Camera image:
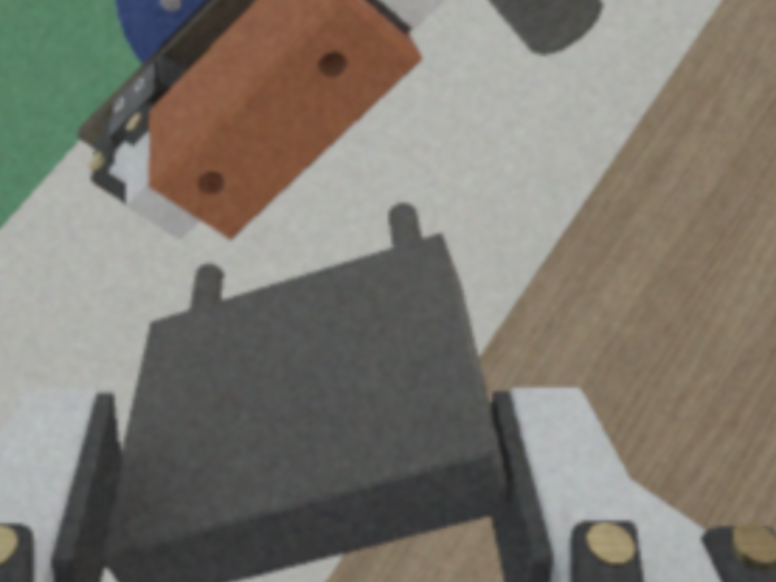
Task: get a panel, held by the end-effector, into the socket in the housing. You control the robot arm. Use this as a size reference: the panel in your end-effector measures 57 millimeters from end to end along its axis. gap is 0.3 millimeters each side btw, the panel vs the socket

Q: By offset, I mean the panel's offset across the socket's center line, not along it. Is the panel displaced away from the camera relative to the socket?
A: Yes

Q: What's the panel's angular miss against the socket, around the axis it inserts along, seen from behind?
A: 26 degrees clockwise

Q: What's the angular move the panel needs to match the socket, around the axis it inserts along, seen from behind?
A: 26 degrees counterclockwise

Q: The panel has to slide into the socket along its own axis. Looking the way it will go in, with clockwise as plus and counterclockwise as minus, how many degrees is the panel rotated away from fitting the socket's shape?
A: +26°

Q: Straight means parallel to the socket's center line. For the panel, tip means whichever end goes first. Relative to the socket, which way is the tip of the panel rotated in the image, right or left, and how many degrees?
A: Right, 7 degrees

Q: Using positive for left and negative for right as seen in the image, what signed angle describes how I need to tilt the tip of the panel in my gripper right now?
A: 7°

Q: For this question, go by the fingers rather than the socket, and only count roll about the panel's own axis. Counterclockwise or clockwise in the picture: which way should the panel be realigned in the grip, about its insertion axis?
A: clockwise

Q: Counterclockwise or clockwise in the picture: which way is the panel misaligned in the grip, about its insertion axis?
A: counterclockwise

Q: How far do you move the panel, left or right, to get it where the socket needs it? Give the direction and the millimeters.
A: 2 mm left

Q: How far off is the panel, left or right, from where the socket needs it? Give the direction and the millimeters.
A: 2 mm right

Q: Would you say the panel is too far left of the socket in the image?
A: No

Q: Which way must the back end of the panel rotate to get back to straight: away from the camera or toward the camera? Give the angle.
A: Away from the camera, 4°
